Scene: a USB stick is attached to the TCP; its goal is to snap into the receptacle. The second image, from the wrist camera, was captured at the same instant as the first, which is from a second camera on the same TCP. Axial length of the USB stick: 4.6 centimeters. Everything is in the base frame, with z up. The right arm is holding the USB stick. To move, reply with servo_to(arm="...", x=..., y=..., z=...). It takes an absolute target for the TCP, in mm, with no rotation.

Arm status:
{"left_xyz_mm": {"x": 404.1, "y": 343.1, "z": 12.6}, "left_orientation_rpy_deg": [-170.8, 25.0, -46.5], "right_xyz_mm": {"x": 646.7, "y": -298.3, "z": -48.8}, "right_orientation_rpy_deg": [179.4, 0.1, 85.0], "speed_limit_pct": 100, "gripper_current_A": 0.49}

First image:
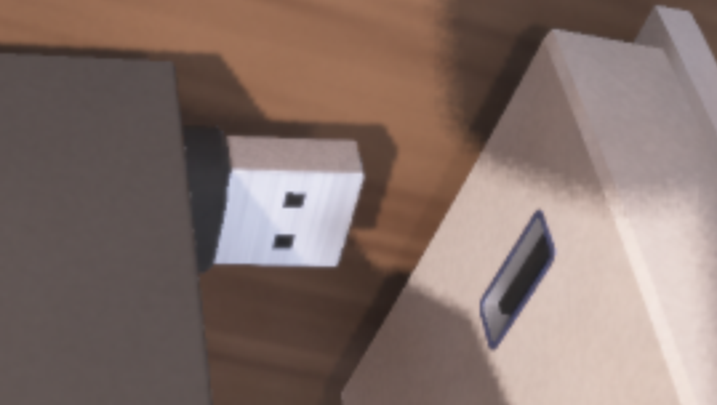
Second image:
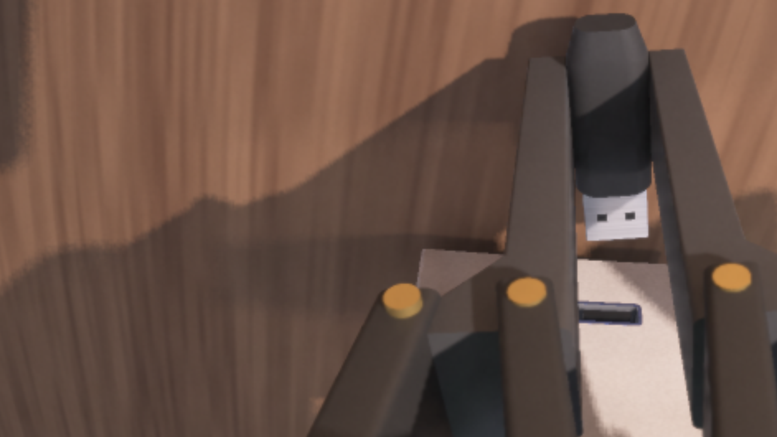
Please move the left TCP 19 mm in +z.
servo_to(arm="left", x=404.1, y=343.1, z=31.6)
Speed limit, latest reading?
100%
